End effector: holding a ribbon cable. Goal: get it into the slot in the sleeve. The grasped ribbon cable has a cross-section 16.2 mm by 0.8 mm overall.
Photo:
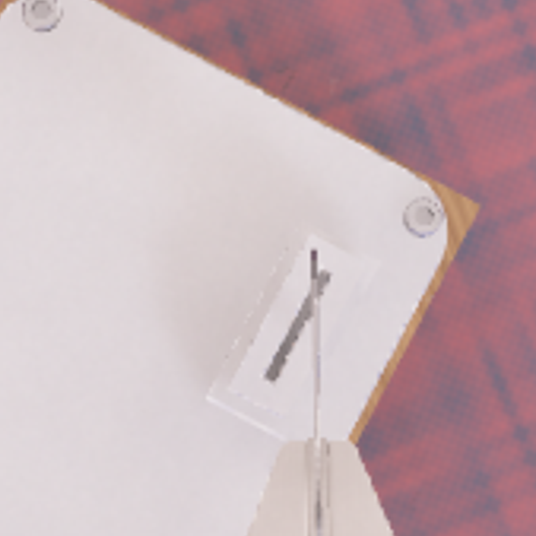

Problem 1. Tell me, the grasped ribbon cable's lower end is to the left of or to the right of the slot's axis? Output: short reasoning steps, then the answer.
Lower end at (314, 305), slot at (298, 325)
Gap along the axis ≈ 8.6 mm
Pushed straight in, it lands at (308, 311)
Its miss has a component of 10.9 px to the right
Scale that way ≈ 7.31 px/mm
Offset = 10.9 / 7.31 = 1.5 mm
Final answer: Right
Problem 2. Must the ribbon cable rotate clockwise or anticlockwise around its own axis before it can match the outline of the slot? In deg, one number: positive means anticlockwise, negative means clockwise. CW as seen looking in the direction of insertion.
-31
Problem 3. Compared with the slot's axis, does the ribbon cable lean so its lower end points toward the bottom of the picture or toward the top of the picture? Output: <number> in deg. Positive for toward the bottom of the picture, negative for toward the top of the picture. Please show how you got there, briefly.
Lower end at (314, 305)
50 mm back along its center line: (318, 504)
If it were straight, that would be at (362, 255)
The difference has a component of 245.1 px toward the bottom of the picture
At about 9.84 px/mm, that's 245.1 / 9.84 = 24.9 mm
Its tail end leans asin(24.9 / 50) = 30° that way, so its lower end points toward the top of the picture
Final answer: -30
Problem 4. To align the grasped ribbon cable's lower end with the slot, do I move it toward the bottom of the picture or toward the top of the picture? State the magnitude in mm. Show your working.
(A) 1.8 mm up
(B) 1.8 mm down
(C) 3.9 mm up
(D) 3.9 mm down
Lower end at (314, 305), slot at (298, 325)
Gap along the axis ≈ 8.6 mm
Pushed straight in, it lands at (308, 311)
Its miss has a component of 13.1 px toward the top of the picture
Scale that way ≈ 7.3 px/mm
Offset = 13.1 / 7.3 = 1.8 mm
Final answer: B
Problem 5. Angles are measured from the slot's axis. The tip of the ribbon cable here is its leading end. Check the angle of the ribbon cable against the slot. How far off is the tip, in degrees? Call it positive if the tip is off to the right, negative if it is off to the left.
+4°
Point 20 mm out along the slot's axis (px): (311, 310)
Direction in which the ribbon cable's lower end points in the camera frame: [0.02, -0.43, 0.90]
